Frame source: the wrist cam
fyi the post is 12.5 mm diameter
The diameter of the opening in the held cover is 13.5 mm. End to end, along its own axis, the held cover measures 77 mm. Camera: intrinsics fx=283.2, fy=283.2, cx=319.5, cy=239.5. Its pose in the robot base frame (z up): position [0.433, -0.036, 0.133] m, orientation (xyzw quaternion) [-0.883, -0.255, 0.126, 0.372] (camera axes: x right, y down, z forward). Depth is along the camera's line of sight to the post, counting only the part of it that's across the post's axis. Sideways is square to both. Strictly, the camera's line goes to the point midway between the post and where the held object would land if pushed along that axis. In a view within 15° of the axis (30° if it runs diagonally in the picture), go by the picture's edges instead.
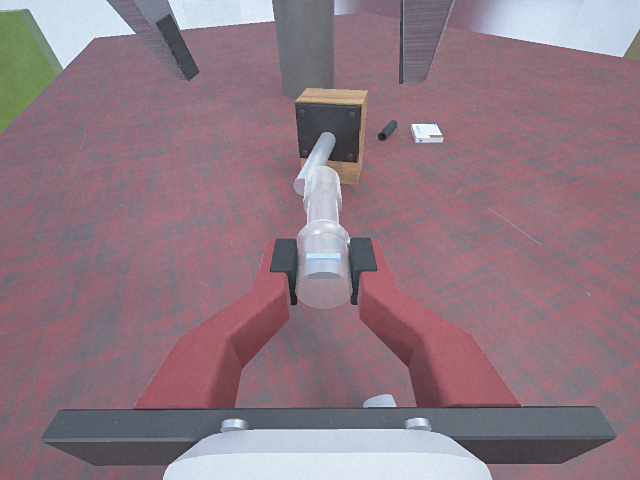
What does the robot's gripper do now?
Tilt the held cover's tail end 11° to the left and 9° away from the viewer, pivoting on its leading end. Move the held cover 8.3 mm to the left and 13.2 mm away from the viewer. Then guide it straight on.

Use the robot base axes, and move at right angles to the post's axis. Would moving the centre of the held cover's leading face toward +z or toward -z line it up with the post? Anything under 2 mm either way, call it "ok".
-z

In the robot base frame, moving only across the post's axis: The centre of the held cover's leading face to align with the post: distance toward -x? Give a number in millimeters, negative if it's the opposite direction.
12.3

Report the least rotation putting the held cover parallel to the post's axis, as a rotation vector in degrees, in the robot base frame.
[3, 1, -14]

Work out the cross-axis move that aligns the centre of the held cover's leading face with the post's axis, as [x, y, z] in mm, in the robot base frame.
[-12.3, -4.3, -8.6]
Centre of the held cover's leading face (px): (322, 181)
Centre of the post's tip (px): (303, 187)
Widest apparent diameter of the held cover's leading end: 34 px
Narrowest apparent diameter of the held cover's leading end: 31 px
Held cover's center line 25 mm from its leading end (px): (322, 207)
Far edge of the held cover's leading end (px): (316, 195)
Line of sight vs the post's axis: 38°
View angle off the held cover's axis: 29°
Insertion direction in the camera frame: [0.24, -0.68, 0.70]
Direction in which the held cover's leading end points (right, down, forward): [0.00, -0.65, 0.76]
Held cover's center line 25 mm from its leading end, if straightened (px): (310, 208)
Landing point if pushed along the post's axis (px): (324, 176)
